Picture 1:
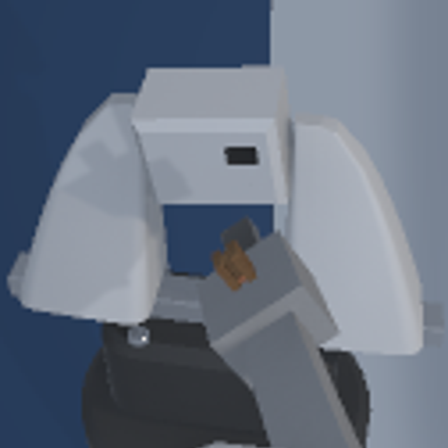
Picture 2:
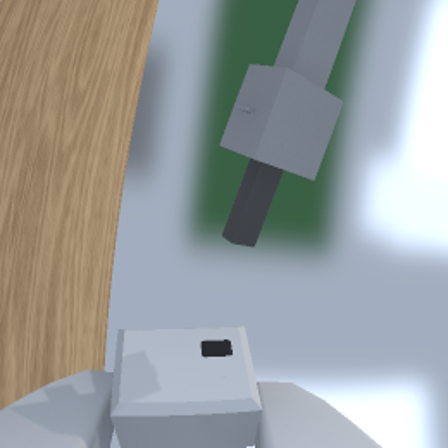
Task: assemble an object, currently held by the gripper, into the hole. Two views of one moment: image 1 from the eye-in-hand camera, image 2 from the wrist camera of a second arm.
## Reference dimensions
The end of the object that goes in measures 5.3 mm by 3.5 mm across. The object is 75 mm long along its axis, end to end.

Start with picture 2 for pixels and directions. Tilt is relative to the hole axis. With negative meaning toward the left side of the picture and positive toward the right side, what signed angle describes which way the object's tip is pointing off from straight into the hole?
-16°
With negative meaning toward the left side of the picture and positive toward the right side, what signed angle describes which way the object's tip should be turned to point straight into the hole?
+16°
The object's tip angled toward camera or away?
toward
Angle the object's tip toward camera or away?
away
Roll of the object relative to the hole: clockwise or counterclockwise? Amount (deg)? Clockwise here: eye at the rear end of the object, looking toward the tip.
24° counterclockwise
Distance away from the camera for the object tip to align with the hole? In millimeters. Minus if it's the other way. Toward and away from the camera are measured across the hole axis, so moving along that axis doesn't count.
-5.0
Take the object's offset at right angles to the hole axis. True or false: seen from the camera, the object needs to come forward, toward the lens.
True
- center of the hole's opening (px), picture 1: (241, 156)
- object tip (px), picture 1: (239, 232)
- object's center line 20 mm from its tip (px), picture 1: (262, 302)
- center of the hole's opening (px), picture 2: (216, 348)
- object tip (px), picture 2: (238, 241)
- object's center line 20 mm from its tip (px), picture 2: (279, 130)
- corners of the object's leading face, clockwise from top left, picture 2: (220, 235), (243, 239), (255, 247), (231, 243)
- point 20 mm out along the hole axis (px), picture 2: (221, 268)
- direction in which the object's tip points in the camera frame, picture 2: [-0.35, 0.93, 0.14]
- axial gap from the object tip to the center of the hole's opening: 22.2 mm
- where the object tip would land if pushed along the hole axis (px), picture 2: (230, 331)
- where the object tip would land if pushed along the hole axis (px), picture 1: (256, 136)
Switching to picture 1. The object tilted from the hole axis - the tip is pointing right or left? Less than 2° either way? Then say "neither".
left
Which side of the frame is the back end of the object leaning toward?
Right
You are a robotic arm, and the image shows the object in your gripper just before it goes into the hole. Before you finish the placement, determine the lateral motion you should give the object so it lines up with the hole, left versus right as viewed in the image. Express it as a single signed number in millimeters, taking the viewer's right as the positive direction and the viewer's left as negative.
-1.9 mm
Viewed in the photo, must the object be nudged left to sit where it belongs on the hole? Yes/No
Yes
